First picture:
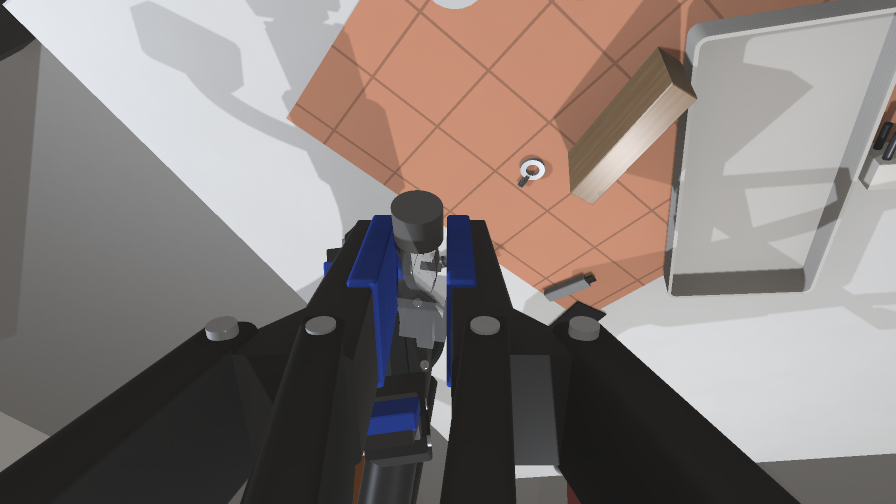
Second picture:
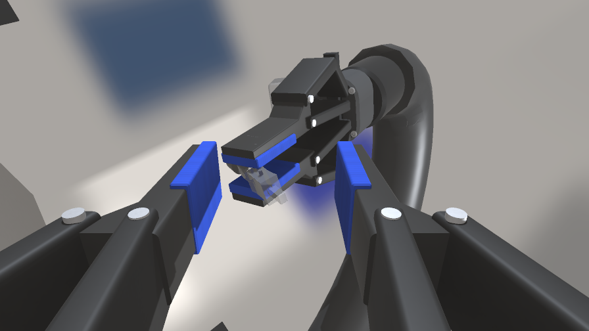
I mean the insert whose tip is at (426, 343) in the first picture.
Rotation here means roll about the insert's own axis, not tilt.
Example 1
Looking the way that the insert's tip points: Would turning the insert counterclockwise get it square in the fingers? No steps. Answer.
Yes
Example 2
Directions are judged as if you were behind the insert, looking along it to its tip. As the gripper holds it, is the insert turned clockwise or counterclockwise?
Clockwise
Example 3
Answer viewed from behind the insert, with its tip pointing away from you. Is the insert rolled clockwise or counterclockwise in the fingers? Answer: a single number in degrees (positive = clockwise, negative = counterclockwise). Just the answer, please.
9
